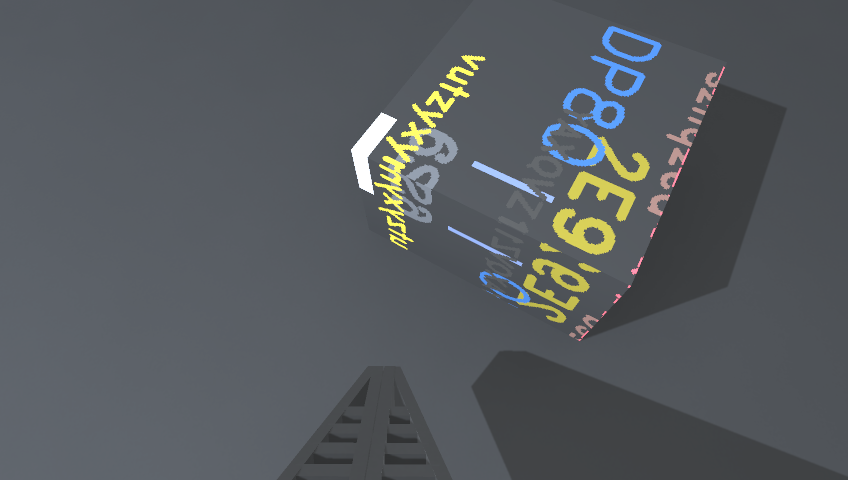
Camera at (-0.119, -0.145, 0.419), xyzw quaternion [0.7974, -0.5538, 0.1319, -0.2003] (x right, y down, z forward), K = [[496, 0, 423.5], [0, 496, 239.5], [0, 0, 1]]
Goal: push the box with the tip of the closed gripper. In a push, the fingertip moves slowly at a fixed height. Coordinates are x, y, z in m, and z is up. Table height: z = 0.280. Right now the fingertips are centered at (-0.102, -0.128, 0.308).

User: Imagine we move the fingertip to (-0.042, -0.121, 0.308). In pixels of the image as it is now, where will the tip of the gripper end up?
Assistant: (445, 168)

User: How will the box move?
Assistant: It slides, and turns clockwise by about 15° (seen from above).
